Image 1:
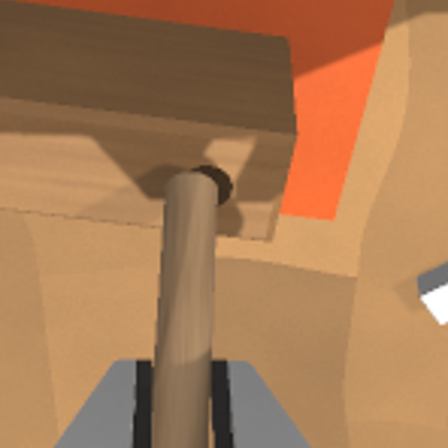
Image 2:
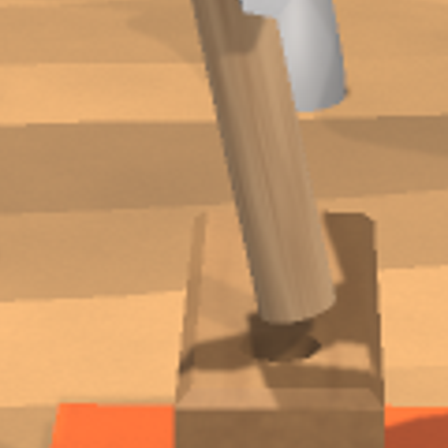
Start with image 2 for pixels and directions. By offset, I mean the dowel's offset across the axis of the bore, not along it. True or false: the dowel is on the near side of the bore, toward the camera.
False
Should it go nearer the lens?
Yes
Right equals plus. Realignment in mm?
-2 mm
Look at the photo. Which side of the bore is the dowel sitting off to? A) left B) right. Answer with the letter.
B
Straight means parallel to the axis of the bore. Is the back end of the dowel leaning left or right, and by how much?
Left, 13°
